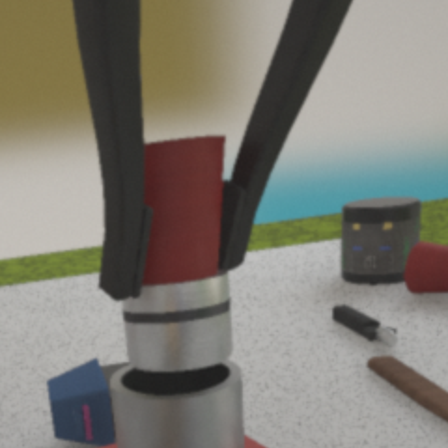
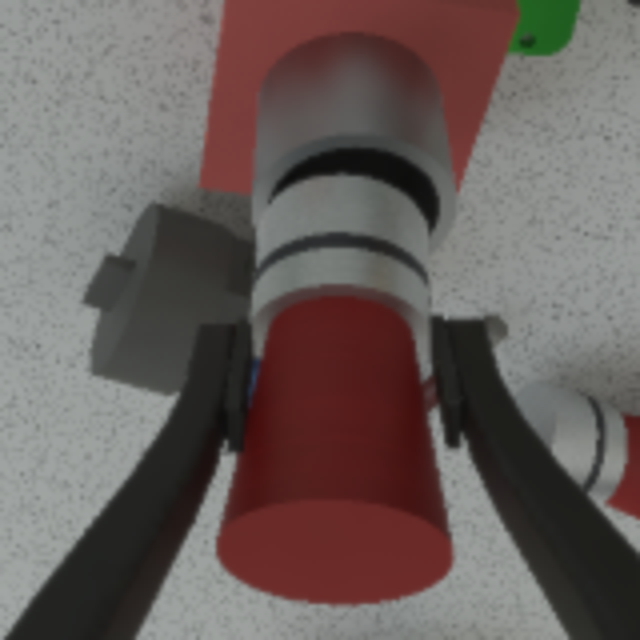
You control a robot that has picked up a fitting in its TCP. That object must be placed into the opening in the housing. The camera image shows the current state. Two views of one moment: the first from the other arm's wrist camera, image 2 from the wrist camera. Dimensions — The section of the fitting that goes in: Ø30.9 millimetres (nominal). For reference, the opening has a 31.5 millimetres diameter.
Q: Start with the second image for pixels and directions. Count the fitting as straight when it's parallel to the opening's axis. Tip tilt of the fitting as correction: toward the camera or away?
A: As correction, the tip should be tilted 4.6° away from the camera.
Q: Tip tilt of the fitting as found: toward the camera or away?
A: As found, the tip is tilted 4.6° toward the camera.
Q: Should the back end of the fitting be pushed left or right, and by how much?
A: Right, 2.8°
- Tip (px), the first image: [180, 358]
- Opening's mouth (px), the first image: [174, 375]
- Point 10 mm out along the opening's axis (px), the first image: [172, 342]
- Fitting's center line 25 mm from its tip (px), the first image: [172, 273]
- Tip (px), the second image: [343, 228]
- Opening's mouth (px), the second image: [354, 211]
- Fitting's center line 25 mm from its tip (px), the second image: [340, 346]
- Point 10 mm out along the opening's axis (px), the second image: [356, 251]
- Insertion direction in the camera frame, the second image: [-0.01, -0.59, 0.81]
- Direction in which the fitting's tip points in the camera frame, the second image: [0.04, -0.66, 0.75]
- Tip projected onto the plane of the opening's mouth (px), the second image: [342, 209]
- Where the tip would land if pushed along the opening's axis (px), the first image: [181, 373]
